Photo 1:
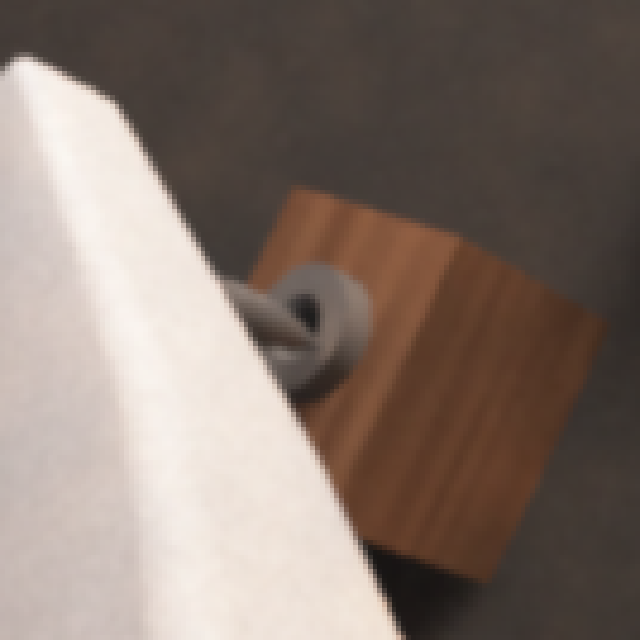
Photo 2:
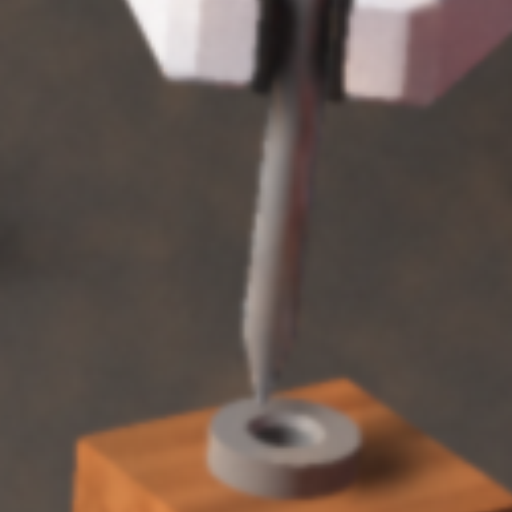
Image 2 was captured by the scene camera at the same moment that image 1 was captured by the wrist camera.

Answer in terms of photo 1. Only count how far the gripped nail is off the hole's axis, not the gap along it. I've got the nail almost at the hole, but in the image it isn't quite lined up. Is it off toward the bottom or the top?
bottom
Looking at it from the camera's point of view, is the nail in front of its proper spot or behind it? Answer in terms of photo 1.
front
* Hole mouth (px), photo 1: (295, 327)
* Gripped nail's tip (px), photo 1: (320, 347)
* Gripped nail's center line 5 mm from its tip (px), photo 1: (282, 331)
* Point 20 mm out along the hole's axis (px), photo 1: (140, 253)
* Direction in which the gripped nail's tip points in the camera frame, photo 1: [0.79, 0.39, 0.47]
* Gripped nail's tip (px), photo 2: (261, 404)
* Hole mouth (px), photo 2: (285, 430)
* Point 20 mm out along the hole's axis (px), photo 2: (302, 233)
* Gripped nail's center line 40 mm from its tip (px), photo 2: (308, 7)
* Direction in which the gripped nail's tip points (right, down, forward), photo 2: [-0.08, 0.94, 0.33]
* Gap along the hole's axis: 0.2 mm
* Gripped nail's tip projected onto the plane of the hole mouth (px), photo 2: (261, 406)
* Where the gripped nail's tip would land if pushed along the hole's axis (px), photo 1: (321, 348)
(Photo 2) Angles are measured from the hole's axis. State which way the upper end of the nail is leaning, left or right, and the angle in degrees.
Right, 2 degrees
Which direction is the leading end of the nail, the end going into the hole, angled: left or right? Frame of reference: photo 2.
left
